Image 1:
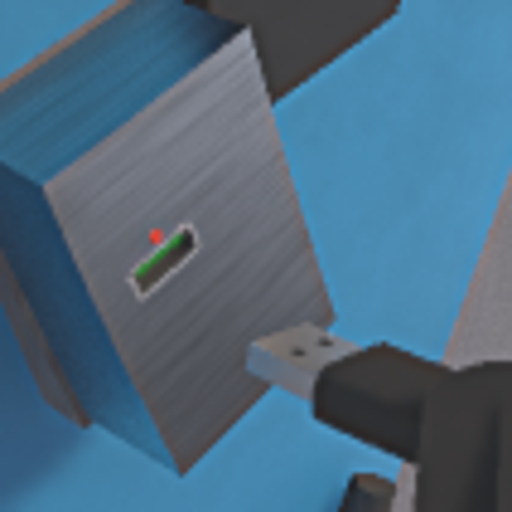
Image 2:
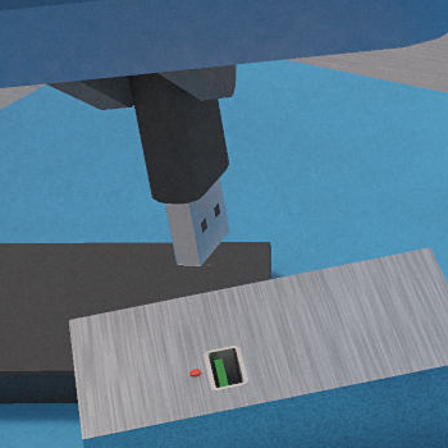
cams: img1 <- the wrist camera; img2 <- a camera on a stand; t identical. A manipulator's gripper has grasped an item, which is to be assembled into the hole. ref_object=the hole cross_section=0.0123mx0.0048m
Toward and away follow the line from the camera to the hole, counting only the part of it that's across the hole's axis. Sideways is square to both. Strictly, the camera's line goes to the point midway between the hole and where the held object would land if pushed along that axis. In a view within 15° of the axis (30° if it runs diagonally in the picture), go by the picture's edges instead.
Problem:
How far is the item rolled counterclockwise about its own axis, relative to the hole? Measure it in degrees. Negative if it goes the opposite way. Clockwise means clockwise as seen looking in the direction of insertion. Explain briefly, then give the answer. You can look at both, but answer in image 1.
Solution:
Across its tip, its midline runs from [274, 360] to [278, 331]
Matched to the hole, that would run from [280, 356] to [272, 335]
So it's rolled about 30° clockwise
Final answer: -30
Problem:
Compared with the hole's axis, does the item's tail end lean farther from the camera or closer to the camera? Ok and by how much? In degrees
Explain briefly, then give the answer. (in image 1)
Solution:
If it were straight, the item would be seen about 57° from end-on
It's seen about 57° from end-on
Its tail end leans 57 - 57 = 0°
Final answer: 0°
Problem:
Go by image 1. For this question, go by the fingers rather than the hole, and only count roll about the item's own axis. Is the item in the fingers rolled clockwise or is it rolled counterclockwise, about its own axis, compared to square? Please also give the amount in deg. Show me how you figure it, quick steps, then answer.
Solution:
Across its tip, its midline runs from [274, 360] to [278, 331]
Square in the fingers, that would run from [277, 358] to [275, 333]
So it's rolled about 17° clockwise
Final answer: 17° clockwise
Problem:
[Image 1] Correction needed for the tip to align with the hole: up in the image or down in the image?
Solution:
up
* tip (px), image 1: [276, 345]
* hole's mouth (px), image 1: [165, 260]
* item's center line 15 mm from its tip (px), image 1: [368, 388]
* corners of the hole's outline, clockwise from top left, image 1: [132, 274], [188, 225], [196, 247], [141, 296]
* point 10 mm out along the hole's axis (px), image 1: [214, 286]
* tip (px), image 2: [203, 248]
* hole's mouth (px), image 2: [225, 367]
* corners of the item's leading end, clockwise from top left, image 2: [205, 231], [230, 232], [201, 267], [176, 265]
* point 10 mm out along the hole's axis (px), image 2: [216, 316]
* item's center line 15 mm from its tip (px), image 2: [188, 165]
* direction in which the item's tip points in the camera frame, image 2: [0.16, 0.89, 0.43]
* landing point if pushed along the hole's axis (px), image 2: [228, 380]
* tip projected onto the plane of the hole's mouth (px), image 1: [144, 278]
